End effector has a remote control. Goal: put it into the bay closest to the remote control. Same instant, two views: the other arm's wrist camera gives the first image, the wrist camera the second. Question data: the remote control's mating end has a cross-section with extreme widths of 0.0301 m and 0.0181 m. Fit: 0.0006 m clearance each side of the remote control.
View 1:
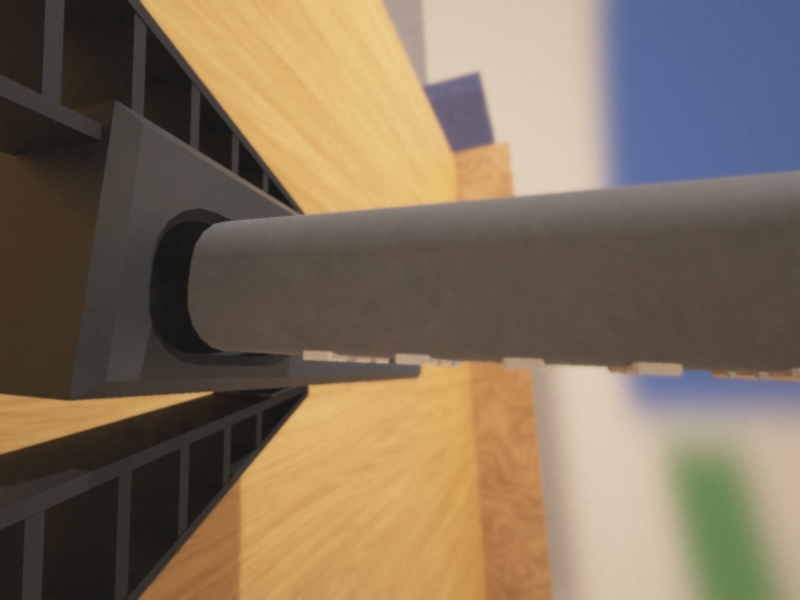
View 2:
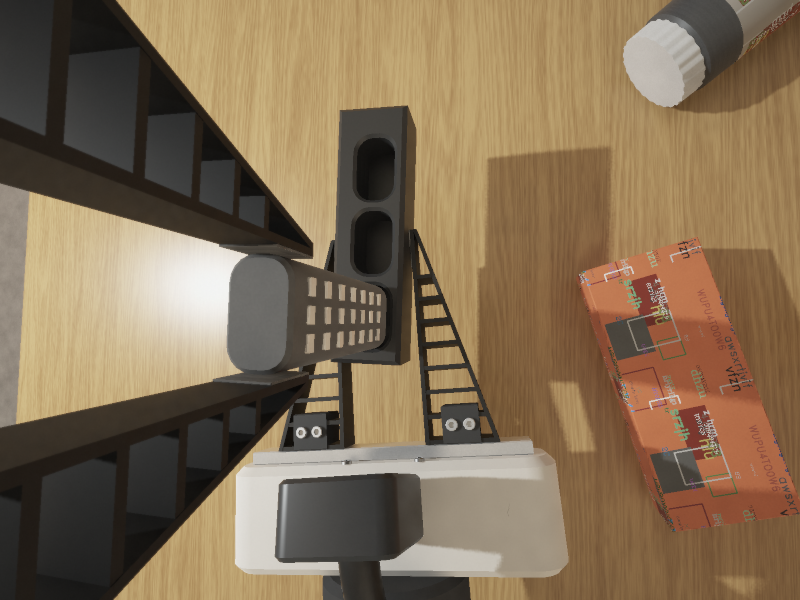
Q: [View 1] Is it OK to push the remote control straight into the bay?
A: Yes. It's lined up and straight, so push it straight in.
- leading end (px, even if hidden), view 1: (258, 295)
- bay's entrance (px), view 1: (243, 295)
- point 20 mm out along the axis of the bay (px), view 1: (356, 293)
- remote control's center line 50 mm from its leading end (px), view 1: (606, 289)
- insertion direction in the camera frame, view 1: [-0.94, 0.01, 0.33]
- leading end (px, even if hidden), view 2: (368, 316)
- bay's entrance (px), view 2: (369, 316)
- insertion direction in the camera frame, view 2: [0.20, 0.05, 0.98]
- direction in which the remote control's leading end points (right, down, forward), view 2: [0.20, 0.05, 0.98]
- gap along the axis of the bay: 2.9 mm
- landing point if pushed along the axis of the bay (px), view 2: (369, 316)
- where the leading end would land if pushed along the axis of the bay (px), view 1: (243, 295)
